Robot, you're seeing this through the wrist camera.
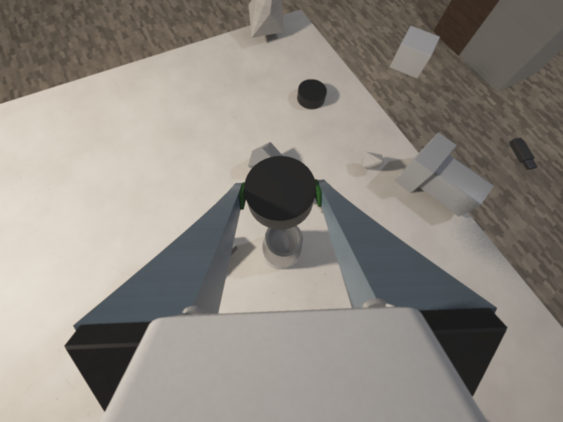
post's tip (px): (283, 237)
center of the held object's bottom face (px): (280, 198)
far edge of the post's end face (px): (286, 220)
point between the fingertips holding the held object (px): (280, 187)
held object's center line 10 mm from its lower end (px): (280, 191)
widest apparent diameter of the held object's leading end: 66 px
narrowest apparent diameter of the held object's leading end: 60 px
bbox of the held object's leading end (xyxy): [247, 169, 313, 229]
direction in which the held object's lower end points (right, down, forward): [0.01, 0.36, 0.93]
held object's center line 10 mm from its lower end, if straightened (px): (281, 191)
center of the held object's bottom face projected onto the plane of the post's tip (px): (276, 238)
